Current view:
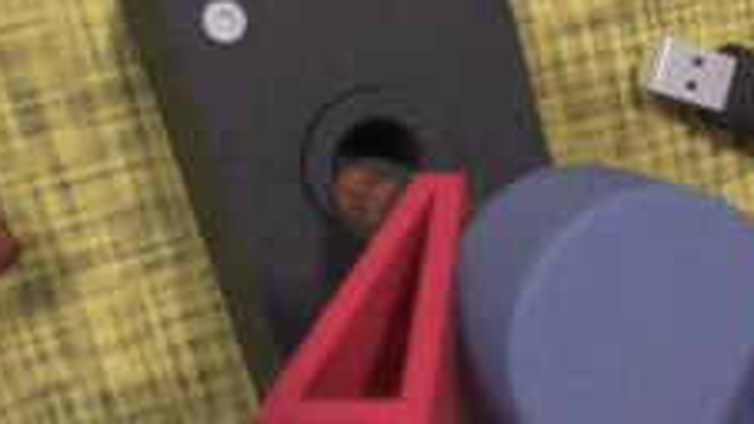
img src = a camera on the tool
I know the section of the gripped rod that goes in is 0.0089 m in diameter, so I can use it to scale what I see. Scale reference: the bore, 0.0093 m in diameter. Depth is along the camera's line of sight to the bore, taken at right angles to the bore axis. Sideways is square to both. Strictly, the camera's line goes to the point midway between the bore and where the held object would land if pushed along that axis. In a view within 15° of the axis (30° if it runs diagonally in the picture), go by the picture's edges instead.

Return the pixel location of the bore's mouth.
(380, 163)
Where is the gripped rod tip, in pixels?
(373, 198)
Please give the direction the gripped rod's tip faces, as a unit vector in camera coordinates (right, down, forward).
[-0.40, -0.18, 0.90]
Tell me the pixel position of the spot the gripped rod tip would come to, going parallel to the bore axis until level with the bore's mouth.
(370, 196)
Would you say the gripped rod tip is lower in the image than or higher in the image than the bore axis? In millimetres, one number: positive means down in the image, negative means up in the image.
+3.8
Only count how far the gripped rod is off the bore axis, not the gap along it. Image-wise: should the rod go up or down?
Up
